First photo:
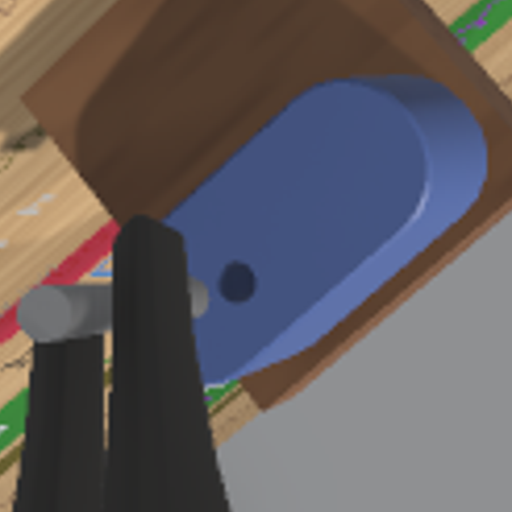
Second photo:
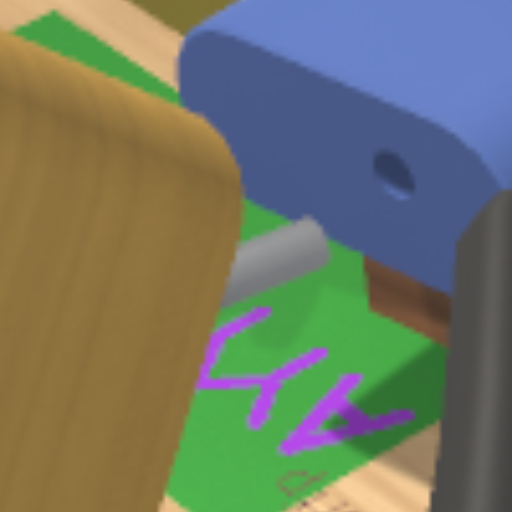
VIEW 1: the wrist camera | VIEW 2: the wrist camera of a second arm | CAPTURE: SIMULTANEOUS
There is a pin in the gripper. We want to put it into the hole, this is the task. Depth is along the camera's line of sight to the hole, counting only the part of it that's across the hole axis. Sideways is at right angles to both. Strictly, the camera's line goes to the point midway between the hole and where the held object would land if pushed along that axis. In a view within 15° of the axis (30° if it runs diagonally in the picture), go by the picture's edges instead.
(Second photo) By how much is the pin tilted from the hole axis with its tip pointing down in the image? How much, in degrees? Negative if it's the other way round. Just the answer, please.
12
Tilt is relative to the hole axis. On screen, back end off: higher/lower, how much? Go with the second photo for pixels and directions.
Higher, 12°
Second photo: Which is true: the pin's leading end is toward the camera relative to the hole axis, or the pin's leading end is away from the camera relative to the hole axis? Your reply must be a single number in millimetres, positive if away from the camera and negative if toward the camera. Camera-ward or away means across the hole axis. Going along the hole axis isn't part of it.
-0.6
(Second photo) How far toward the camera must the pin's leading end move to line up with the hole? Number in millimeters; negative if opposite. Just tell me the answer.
-0.6
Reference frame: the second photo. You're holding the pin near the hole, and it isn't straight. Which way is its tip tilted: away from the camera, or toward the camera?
toward
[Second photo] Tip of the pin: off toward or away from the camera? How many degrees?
Toward, 8°
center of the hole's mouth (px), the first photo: [236, 282]
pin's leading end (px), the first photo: [188, 298]
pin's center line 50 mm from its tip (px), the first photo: [66, 311]
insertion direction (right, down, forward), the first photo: [0.42, 0.01, 0.91]
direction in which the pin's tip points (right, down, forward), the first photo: [0.22, 0.12, 0.97]
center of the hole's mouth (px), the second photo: [393, 174]
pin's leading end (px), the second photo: [315, 242]
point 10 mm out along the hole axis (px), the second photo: [312, 230]
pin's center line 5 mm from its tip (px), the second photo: [264, 262]
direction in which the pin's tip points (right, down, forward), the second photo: [0.80, -0.26, 0.54]
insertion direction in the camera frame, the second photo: [0.64, -0.39, 0.67]
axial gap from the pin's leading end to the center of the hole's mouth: 10.7 mm
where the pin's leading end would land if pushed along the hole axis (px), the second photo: [402, 181]
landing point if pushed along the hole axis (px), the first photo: [228, 286]
